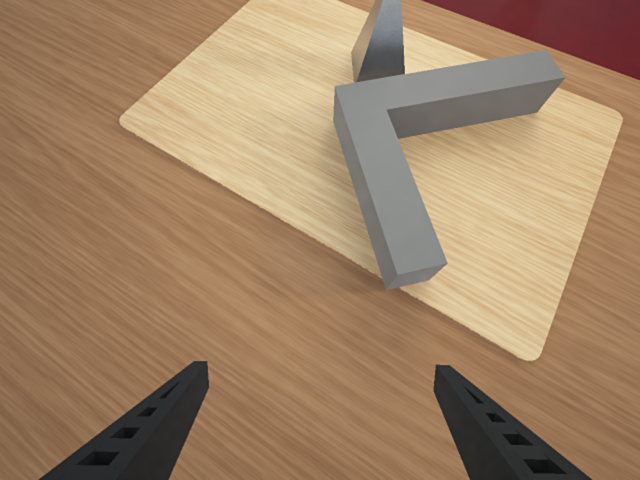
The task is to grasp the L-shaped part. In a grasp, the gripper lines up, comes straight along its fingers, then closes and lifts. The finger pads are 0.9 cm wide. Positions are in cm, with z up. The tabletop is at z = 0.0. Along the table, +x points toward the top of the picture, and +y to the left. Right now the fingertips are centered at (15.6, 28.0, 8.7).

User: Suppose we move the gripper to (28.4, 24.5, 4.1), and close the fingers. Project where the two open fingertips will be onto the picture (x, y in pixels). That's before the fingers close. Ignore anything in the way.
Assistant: (318, 144) and (438, 145)

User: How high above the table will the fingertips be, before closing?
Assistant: 4.1 cm

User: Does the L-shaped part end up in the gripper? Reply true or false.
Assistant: false

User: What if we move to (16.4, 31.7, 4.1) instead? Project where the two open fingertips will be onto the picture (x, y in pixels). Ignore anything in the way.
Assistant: (161, 354) and (318, 357)

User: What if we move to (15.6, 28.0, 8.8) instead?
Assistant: (207, 374) and (434, 377)

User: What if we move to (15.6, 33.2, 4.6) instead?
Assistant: (118, 375) and (283, 378)
